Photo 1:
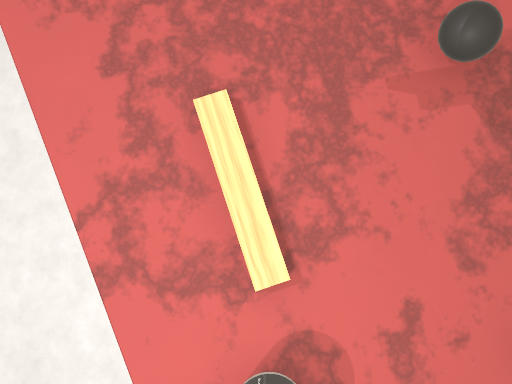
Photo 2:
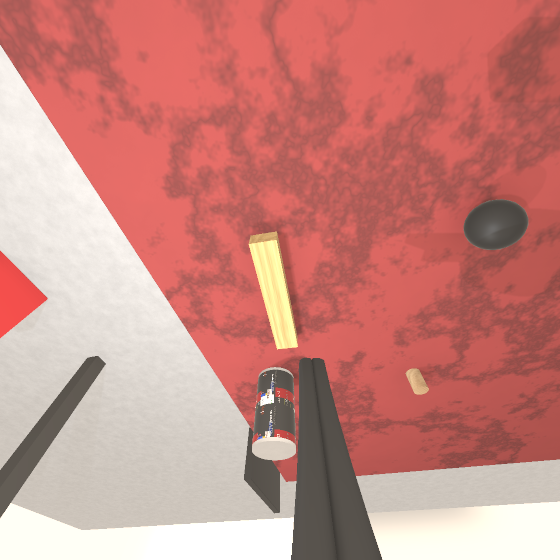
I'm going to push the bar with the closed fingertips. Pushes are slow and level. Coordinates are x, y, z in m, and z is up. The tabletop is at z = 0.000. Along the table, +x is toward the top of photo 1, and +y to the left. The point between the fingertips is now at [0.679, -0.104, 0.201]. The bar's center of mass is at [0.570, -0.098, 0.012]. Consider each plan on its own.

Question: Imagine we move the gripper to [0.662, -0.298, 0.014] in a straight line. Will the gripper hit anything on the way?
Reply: No.

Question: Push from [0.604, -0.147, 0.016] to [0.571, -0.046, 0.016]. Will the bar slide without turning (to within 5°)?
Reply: No.

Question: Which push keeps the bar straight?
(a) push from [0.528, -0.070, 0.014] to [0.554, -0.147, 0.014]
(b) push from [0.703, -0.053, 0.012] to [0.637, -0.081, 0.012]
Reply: (b)

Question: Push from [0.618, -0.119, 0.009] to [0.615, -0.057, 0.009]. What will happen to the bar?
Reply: It slides, and turns counterclockwise by about 25° (seen from above).

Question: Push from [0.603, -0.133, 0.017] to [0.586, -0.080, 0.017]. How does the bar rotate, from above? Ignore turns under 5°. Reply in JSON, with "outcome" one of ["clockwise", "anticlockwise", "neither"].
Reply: {"outcome": "anticlockwise"}

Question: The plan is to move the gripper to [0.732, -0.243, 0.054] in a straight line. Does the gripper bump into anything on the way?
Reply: No.

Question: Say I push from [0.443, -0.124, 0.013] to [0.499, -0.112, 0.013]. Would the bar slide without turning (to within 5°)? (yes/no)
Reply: yes
